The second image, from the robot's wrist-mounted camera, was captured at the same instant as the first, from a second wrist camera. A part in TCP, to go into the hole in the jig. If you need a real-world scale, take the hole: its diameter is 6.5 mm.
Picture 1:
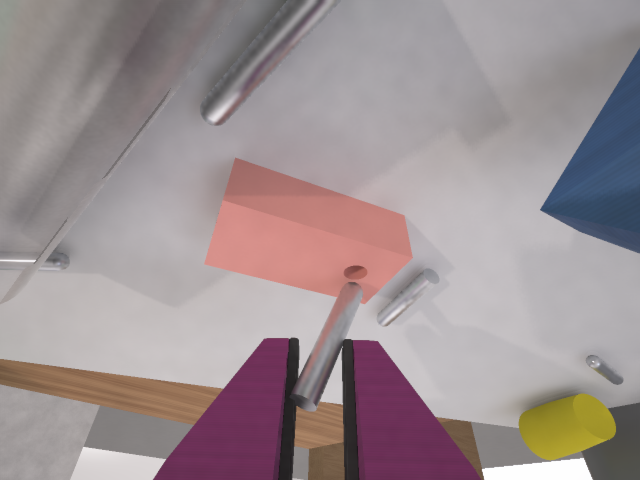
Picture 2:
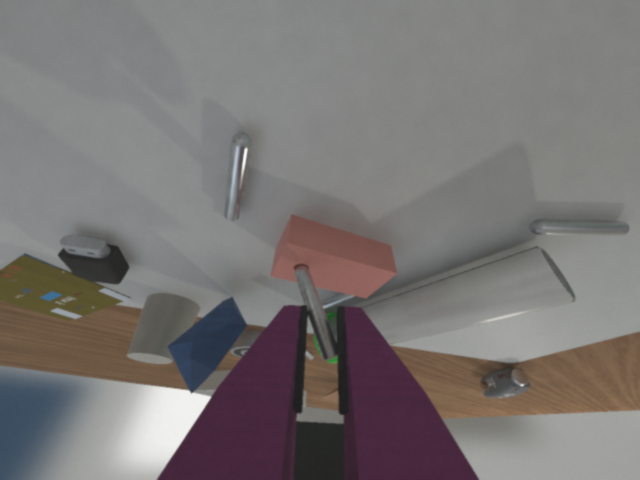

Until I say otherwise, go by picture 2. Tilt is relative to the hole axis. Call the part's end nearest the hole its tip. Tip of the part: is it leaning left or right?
Left.

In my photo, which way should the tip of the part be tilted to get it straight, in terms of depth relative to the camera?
Away from the camera

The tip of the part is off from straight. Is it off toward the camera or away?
toward

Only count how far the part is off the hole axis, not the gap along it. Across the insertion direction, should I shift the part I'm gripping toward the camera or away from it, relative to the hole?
I should shift it away from the camera.

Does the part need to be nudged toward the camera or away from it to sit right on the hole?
Away from it
